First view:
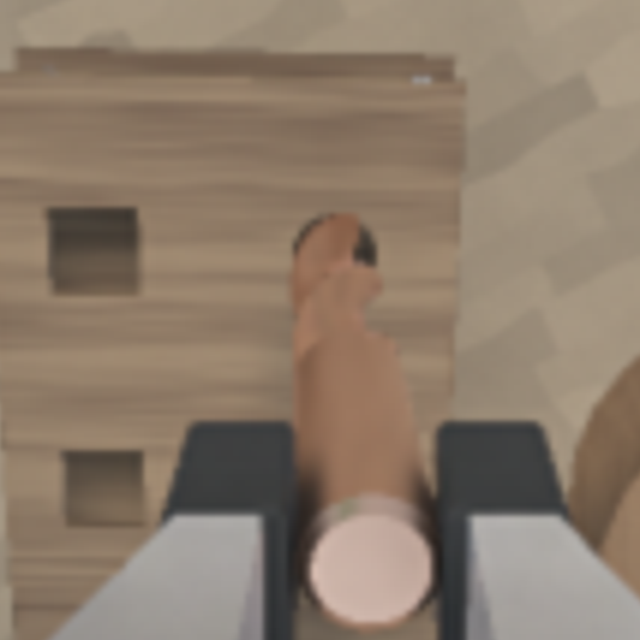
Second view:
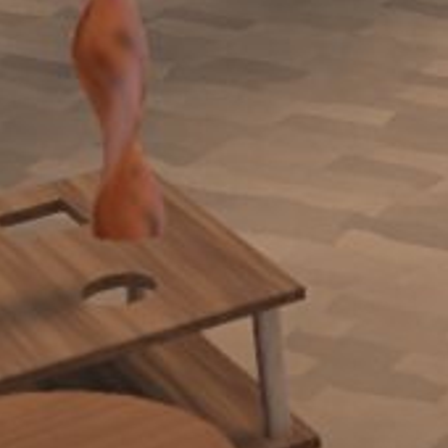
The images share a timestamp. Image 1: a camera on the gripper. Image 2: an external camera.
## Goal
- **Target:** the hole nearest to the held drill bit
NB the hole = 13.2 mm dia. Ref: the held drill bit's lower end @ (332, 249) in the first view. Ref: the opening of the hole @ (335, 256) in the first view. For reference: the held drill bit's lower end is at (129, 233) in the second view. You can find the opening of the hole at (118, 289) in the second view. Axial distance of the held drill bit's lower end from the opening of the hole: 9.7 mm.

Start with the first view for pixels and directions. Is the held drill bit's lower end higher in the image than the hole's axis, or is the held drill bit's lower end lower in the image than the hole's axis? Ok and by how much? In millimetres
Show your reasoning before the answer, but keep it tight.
Leading end at (332, 249), hole at (335, 256)
Gap along the axis ≈ 9.7 mm
Pushed straight in, it lands at (333, 235)
Its miss has a component of 21.3 px up in the image
Scale that way ≈ 6.37 px/mm
Offset = 21.3 / 6.37 = 3.3 mm
=> 3.3 mm higher
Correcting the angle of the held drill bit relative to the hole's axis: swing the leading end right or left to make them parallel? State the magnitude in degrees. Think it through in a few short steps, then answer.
Leading end at (332, 249)
50 mm back along its center line: (344, 345)
If it were straight, that would be at (325, 344)
The difference has a component of 18.8 px right
At about 8.22 px/mm, that's 18.8 / 8.22 = 2.3 mm
Its rear end leans asin(2.3 / 50) = 3° that way, so its leading end points left
=> 3° right
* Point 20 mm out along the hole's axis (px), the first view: (333, 289)
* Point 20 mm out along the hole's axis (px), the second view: (105, 184)
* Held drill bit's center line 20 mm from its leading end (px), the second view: (118, 128)
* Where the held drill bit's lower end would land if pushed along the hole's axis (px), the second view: (136, 283)
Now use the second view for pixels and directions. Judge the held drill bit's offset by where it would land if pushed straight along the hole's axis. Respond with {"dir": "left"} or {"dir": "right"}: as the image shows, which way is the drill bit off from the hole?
{"dir": "right"}
